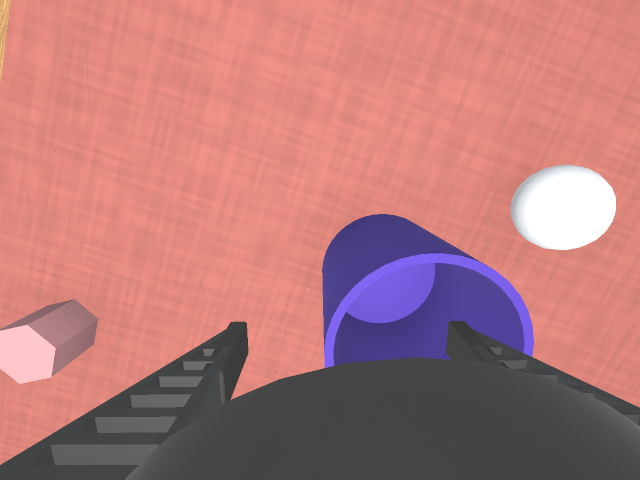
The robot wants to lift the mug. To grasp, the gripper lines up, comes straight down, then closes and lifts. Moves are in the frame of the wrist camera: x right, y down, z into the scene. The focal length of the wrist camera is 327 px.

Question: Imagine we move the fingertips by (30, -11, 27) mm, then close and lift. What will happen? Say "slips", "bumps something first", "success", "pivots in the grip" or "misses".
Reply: bumps something first
